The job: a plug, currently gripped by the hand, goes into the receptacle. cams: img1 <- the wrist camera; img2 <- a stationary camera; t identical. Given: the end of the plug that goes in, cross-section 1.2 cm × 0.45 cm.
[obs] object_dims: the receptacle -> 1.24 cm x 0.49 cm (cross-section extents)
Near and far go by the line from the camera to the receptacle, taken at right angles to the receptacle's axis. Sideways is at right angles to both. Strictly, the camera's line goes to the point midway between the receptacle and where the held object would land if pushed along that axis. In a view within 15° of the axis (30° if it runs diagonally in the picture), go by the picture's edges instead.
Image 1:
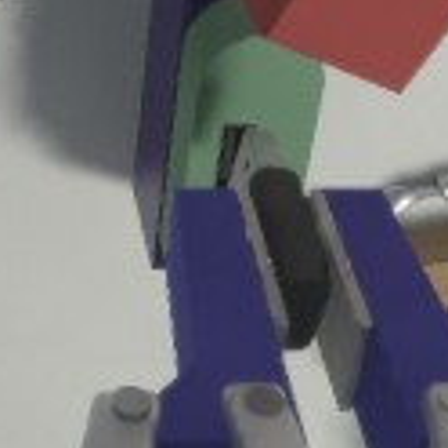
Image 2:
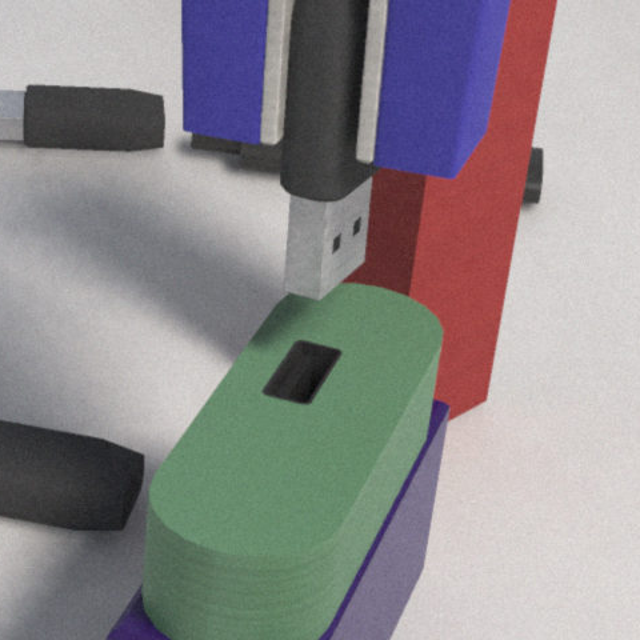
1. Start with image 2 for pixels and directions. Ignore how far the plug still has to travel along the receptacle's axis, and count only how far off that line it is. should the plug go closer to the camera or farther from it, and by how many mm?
closer to the camera, 5.7 mm
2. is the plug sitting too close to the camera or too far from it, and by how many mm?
too far from the camera, 5.7 mm
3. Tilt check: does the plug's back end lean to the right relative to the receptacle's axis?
No
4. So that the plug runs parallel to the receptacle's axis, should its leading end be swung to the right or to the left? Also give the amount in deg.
2 deg left
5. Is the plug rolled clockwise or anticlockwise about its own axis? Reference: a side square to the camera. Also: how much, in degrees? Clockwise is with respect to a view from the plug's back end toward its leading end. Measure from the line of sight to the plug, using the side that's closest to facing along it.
23 deg clockwise
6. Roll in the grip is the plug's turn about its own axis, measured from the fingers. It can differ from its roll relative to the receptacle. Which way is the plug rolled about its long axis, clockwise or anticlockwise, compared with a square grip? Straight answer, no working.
Clockwise
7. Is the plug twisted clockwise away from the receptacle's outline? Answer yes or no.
Yes
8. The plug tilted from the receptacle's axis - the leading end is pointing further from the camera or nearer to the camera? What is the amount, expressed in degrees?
3 deg nearer
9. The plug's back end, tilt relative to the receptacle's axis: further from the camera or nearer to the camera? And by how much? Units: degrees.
3 deg further
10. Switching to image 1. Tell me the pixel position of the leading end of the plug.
(249,160)
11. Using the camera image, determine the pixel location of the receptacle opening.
(234,156)
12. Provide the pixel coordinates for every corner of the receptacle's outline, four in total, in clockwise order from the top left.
(224,125), (254,125), (244,186), (215,187)
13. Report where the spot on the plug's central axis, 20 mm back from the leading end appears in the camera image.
(274,239)
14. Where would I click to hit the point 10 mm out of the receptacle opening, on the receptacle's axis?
(247,194)
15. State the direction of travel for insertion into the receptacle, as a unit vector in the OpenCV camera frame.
[-0.04, -0.61, 0.79]
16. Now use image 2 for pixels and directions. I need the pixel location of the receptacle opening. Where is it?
(302,371)
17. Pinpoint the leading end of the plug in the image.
(324,277)
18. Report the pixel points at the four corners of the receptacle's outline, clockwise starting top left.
(299,341), (340,351), (306,403), (264,393)
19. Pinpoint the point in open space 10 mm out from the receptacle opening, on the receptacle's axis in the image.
(311,293)
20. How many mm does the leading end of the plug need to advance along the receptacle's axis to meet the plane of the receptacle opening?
9.1 mm
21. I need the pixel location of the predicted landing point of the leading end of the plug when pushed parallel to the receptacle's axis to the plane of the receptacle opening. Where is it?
(316,347)
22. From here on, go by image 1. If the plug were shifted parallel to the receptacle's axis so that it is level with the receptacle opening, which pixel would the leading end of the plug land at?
(237,127)
